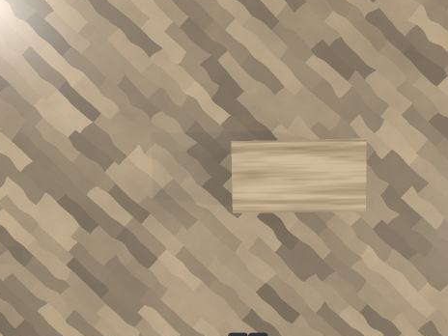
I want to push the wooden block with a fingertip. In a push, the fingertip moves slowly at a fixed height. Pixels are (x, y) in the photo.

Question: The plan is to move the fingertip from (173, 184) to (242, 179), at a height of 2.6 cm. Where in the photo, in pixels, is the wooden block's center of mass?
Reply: (293, 176)

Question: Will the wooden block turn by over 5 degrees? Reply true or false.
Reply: false
